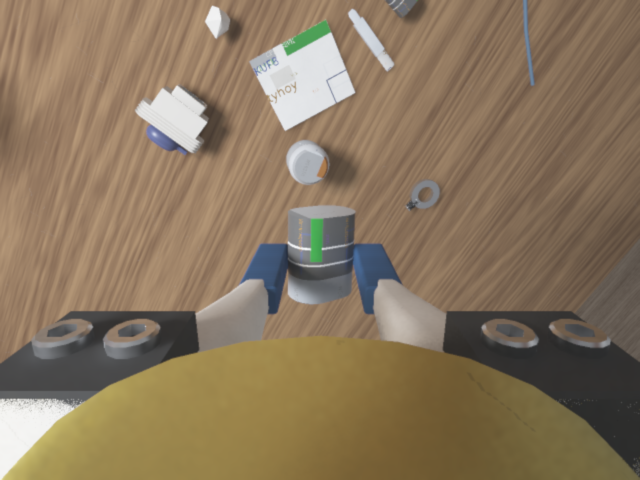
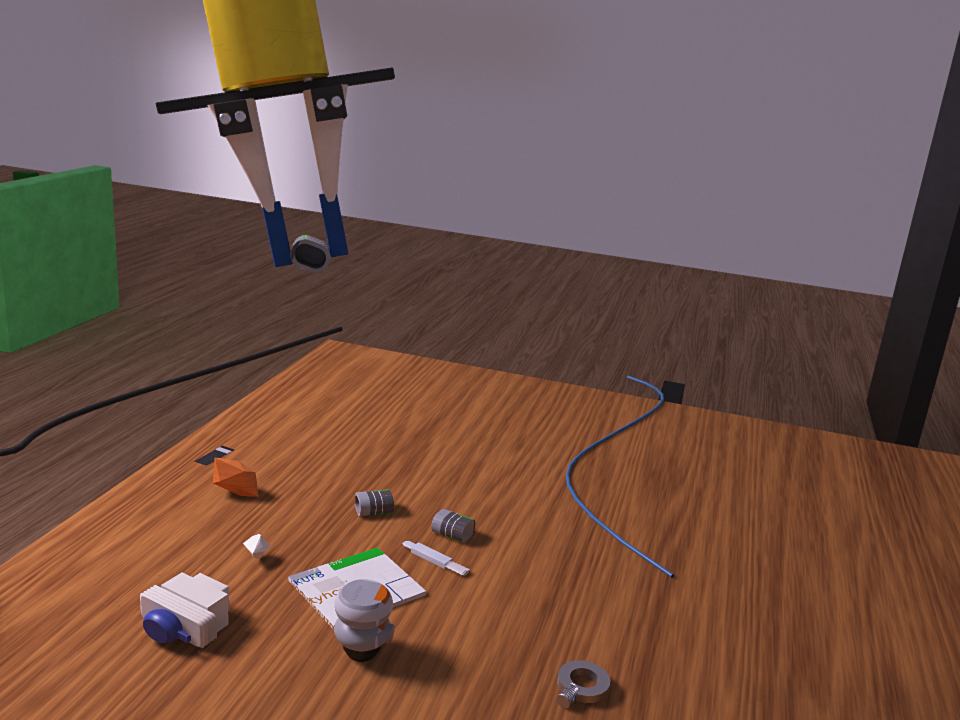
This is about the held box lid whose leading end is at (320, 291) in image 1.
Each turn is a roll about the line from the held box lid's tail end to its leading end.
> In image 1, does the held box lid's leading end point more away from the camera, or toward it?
Away
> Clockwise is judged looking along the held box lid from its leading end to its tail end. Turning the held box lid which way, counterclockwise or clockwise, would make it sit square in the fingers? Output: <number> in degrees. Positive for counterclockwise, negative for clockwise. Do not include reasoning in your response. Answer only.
31
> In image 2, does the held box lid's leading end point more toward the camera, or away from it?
Toward
